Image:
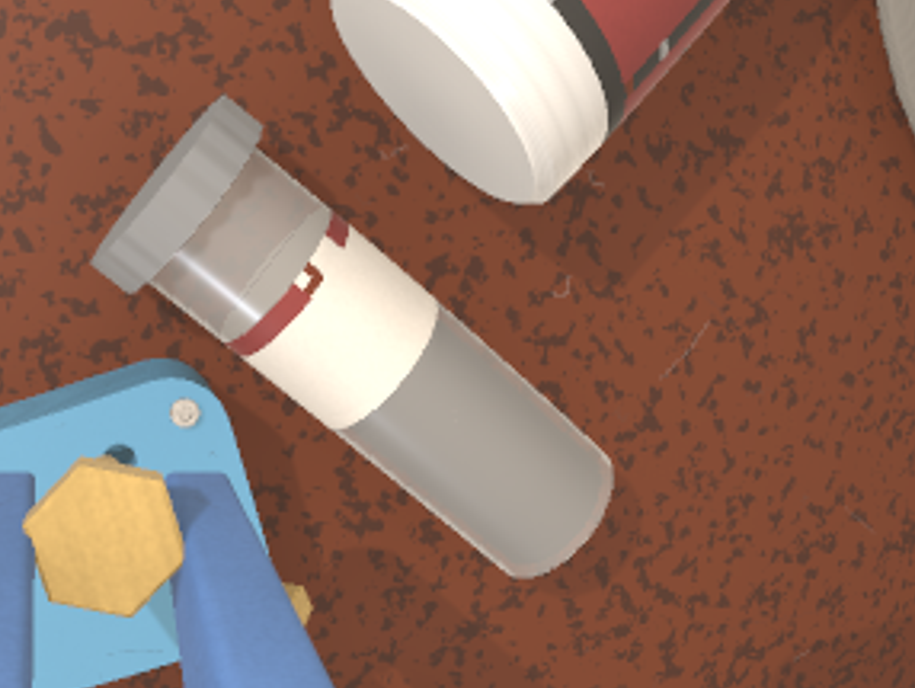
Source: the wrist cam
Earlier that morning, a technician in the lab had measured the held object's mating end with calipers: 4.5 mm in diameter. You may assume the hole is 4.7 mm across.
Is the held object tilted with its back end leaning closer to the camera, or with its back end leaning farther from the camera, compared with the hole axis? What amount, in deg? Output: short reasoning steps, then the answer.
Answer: If it were straight, the held object would be seen about 16° from end-on
It's seen about 13° from end-on
Its back end leans 16 - 13 = 3° closer to the camera, so its tip points farther from the camera
So: 3 degrees closer
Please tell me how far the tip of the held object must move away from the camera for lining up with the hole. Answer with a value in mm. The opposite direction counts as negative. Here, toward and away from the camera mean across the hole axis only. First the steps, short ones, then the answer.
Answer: Tip at (104, 471), hole at (119, 462)
Gap along the axis ≈ 10.0 mm
Pushed straight in, it lands at (101, 451)
Its miss has a component of 13.9 px closer to the camera
Scale that way ≈ 7.01 px/mm
Offset = 13.9 / 7.01 = 2.0 mm
So: 2.0
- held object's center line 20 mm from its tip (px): (105, 511)
